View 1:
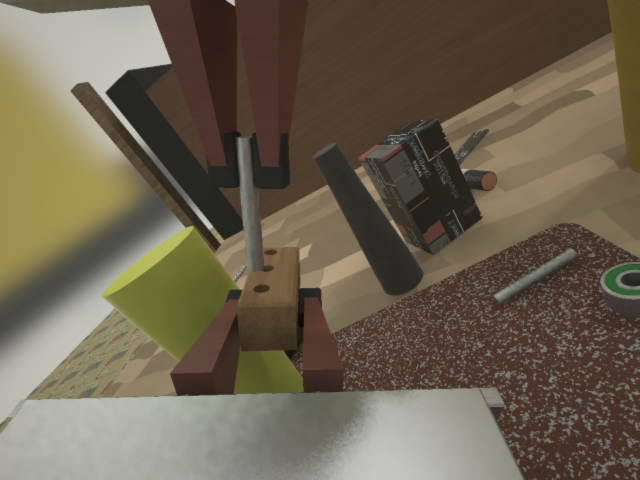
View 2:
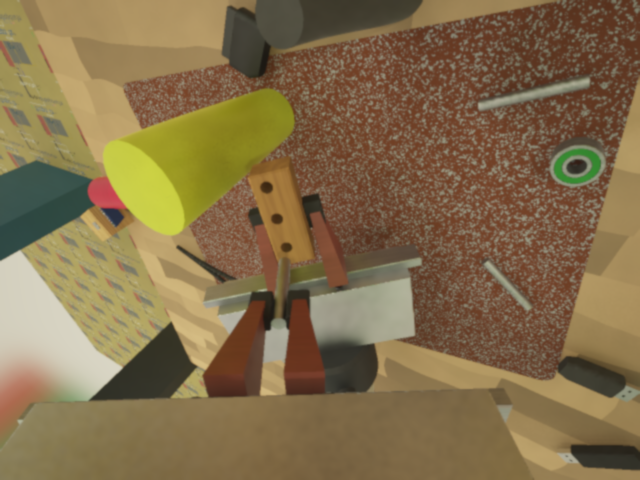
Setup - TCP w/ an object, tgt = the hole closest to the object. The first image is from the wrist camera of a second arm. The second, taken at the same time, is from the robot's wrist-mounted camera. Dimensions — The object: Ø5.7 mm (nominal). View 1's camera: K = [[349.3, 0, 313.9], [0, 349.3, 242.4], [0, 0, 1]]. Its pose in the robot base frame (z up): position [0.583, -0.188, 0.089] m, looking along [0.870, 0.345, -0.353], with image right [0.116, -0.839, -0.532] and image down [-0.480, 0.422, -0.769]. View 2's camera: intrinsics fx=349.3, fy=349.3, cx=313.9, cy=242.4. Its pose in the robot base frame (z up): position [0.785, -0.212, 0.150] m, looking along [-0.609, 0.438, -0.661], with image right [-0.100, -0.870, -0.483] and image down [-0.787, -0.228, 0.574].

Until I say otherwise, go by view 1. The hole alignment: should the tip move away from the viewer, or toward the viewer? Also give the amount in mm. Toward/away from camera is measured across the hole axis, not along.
away, 2.3 mm
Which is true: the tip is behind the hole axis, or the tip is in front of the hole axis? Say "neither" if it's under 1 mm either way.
in front
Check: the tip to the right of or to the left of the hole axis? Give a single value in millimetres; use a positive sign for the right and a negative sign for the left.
-1.4
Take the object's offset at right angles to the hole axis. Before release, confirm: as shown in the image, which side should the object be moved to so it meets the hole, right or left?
Right
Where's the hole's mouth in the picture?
[261, 288]
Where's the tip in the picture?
[255, 268]
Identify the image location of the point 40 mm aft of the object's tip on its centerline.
[245, 143]
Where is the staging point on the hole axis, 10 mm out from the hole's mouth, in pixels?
[259, 262]
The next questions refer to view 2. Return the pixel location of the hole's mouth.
[286, 247]
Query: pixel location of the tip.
[284, 262]
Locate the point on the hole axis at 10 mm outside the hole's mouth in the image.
[285, 258]
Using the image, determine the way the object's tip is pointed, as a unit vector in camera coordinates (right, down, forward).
[-0.02, -0.51, 0.86]
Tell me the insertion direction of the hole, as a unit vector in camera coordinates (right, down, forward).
[-0.01, -0.50, 0.86]
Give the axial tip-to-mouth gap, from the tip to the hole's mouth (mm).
9.1 mm
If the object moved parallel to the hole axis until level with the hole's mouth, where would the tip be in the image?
[285, 252]
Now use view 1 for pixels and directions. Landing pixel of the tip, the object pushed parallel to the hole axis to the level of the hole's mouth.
[257, 292]
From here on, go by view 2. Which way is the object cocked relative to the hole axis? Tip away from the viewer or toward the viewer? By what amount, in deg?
toward, 0.1 degrees
